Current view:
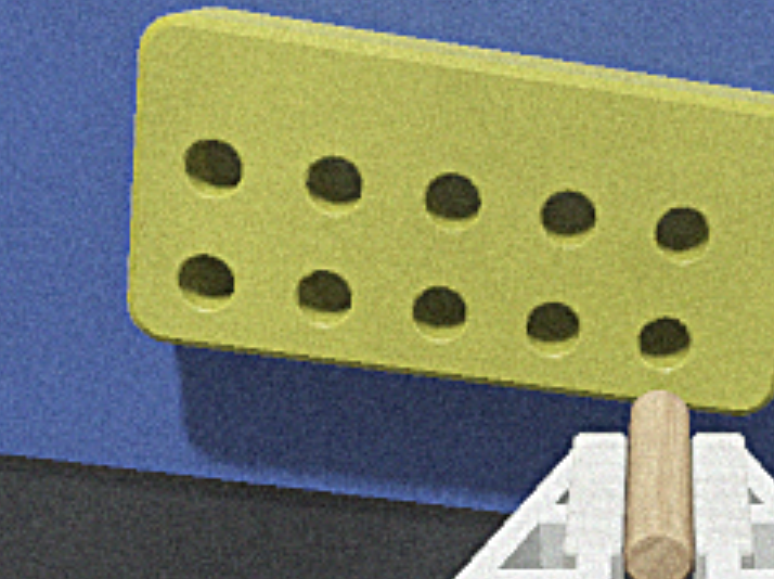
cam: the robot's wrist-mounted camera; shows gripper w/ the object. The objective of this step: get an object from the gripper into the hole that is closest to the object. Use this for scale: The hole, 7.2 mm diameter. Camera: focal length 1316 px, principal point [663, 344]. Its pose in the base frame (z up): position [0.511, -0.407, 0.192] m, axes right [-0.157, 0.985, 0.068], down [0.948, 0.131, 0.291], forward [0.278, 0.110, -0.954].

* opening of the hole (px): [664, 344]
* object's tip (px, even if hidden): [659, 415]
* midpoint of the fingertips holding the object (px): [659, 464]
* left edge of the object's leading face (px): [634, 419]
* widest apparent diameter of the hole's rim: 53 px
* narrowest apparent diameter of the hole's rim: 50 px
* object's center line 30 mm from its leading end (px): [658, 552]
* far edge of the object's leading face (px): [664, 437]
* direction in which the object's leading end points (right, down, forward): [0.00, -0.39, 0.92]
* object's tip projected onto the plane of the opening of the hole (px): [647, 352]
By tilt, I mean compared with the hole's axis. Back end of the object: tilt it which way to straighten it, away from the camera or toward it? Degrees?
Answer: Toward the camera, 5°
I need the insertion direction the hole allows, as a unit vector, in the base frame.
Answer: [0.00, 0.00, -1.00]
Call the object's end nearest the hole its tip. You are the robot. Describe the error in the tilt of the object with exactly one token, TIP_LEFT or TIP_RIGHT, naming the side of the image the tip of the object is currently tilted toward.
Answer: TIP_RIGHT
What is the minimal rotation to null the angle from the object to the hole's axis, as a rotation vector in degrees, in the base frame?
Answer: [-3, -6, 0]
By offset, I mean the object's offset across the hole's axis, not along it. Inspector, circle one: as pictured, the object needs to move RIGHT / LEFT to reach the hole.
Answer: Right
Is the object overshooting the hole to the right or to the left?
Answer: left
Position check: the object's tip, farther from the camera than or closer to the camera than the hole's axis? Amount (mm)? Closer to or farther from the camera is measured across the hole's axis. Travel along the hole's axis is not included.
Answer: farther, 1 mm
